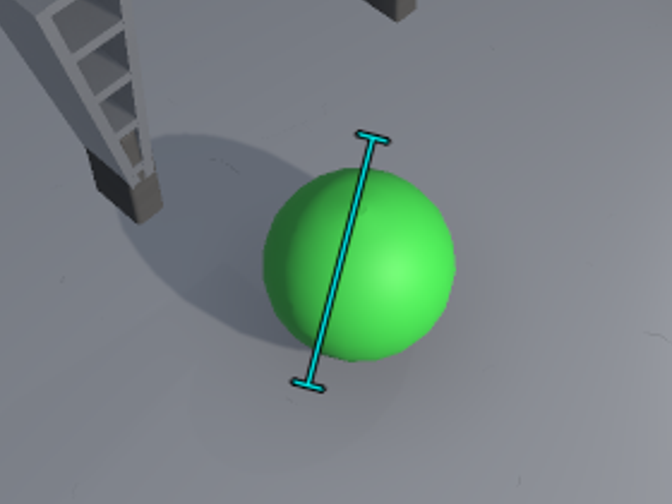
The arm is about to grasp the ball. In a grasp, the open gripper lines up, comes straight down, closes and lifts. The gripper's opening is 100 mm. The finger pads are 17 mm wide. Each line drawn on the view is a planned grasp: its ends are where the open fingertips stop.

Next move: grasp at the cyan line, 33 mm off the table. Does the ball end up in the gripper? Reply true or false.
true
